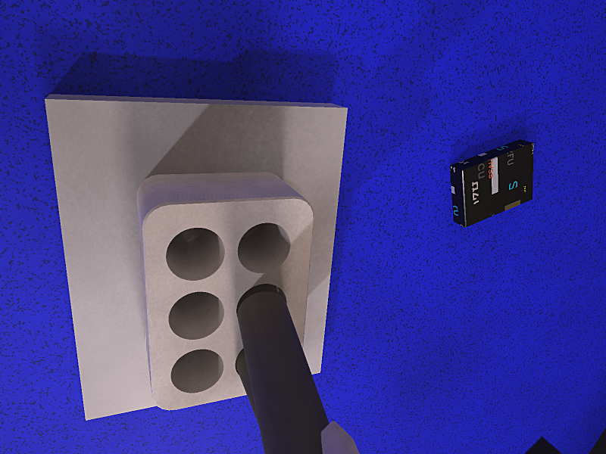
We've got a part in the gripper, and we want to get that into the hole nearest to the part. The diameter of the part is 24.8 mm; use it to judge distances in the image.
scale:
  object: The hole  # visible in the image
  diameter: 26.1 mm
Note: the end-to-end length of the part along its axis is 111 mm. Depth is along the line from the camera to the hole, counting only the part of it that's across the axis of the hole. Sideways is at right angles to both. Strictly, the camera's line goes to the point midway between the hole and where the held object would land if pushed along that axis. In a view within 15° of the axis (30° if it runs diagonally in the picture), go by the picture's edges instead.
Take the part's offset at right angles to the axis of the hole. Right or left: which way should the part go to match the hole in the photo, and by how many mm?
Right, 1 mm
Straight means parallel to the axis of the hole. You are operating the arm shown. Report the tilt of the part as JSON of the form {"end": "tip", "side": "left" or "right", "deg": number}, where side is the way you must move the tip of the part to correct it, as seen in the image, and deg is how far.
{"end": "tip", "side": "left", "deg": 9}
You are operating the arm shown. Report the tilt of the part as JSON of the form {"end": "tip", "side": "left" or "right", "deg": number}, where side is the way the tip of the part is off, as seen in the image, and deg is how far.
{"end": "tip", "side": "right", "deg": 9}
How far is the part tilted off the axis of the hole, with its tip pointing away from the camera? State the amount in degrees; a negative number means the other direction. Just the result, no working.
-3
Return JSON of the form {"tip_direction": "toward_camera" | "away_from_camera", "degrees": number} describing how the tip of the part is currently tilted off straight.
{"tip_direction": "toward_camera", "degrees": 3}
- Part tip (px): [262, 312]
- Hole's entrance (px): [261, 307]
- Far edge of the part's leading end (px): [272, 328]
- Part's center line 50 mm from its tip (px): [284, 390]
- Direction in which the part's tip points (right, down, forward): [-0.25, -0.46, 0.85]
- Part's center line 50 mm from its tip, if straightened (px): [299, 377]
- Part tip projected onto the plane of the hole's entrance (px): [260, 308]
